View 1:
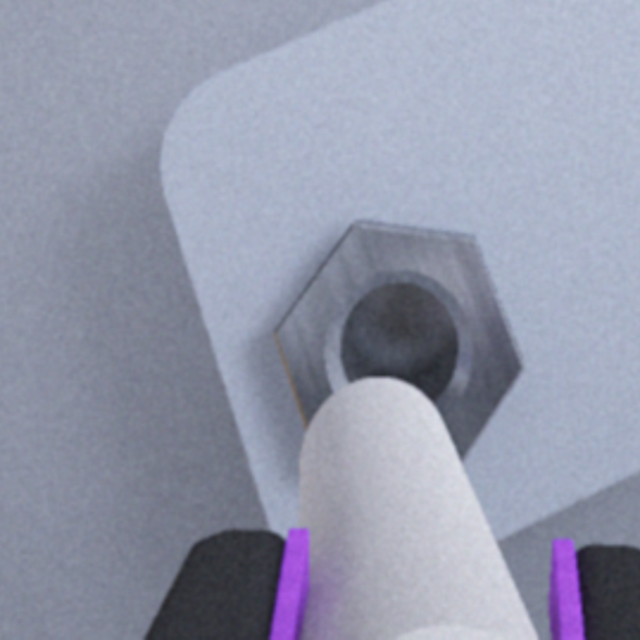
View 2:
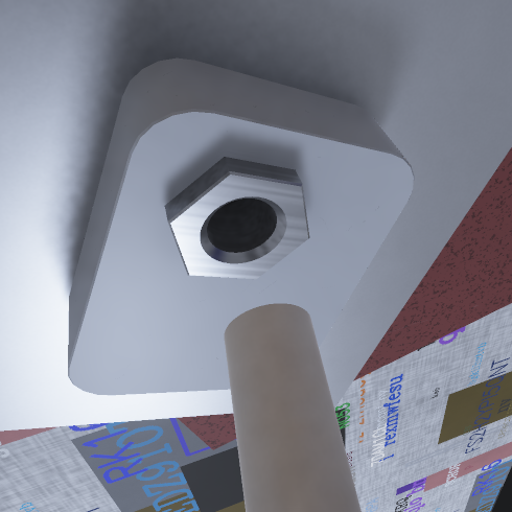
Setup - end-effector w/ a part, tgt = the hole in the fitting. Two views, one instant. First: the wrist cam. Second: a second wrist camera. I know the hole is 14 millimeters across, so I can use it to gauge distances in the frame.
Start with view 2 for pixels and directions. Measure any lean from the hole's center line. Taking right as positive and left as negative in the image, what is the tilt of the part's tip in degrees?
6.1°
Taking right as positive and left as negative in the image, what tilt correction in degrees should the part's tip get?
-6.1°
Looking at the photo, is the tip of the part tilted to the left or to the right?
To the right.
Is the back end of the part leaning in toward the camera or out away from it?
away
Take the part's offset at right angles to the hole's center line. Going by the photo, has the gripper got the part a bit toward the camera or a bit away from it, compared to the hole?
A bit toward the camera, 3.8 mm.
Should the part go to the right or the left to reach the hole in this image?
The right
